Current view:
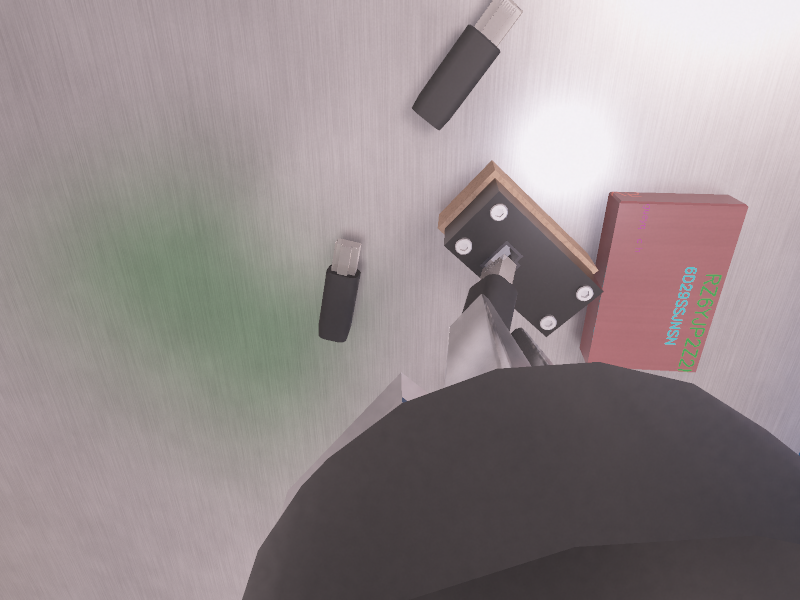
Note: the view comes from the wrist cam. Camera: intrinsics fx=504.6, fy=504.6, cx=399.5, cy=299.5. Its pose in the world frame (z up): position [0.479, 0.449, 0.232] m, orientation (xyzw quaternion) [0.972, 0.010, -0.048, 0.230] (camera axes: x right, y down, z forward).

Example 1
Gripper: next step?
Swing the held connector's tail end 16 degrees right and 13 degrees toward the camera, pivoting on its tip. Shift the held connector 1.1 mm right and 0.8 mm away from the camera. Then guide it straight in.
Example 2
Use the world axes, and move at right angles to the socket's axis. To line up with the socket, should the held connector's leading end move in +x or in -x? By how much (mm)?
+x, 1.3 mm
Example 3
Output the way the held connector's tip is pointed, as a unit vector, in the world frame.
[0.21, 0.28, -0.94]
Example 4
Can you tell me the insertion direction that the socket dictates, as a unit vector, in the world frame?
[0.00, 0.00, -1.00]
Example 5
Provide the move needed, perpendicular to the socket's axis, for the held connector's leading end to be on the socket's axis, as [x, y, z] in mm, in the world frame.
[1.3, -0.5, 0.0]
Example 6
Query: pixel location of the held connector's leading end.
[499, 266]
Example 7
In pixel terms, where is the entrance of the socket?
[501, 260]
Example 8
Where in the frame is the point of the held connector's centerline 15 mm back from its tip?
[492, 291]
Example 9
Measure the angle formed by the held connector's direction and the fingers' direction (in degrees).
31 degrees
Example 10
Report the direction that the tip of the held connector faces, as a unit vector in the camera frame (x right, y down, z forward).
[0.30, -0.66, 0.69]
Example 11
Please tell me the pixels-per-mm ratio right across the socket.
2.6
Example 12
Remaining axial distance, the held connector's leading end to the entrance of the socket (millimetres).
6.8 mm
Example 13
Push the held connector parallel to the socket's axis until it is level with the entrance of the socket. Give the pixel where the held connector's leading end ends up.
[498, 259]
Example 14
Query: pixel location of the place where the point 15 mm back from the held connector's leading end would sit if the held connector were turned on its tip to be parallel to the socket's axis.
[502, 282]
